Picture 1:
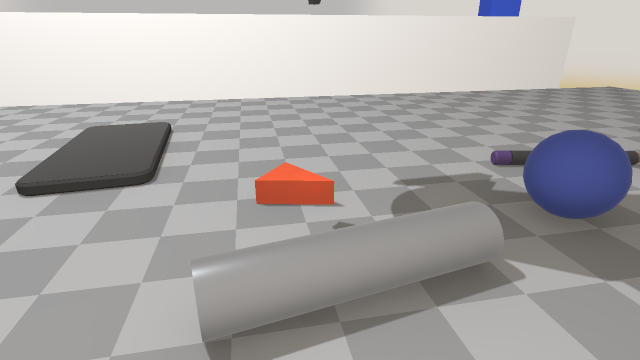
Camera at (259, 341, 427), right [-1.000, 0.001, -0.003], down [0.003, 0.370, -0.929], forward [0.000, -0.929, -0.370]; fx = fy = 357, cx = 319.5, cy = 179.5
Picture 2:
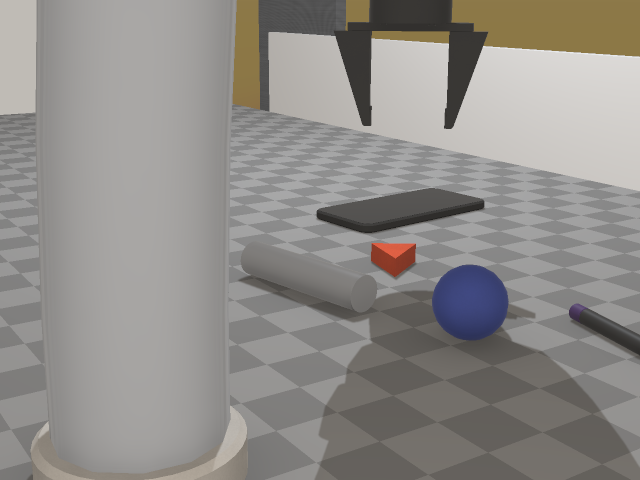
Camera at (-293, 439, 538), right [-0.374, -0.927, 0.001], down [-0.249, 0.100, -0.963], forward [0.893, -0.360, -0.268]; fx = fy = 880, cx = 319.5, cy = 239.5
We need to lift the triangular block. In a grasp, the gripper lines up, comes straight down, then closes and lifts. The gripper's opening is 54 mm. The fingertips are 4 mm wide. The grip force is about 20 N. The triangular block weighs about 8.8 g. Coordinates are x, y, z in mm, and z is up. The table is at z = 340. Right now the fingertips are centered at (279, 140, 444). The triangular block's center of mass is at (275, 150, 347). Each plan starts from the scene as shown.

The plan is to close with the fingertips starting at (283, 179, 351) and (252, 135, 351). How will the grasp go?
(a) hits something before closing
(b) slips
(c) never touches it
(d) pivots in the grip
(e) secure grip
e

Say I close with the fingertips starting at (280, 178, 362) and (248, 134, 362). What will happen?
A finger catches its edge, and pushes it aside.

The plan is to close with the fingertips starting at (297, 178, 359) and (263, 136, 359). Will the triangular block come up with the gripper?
No.
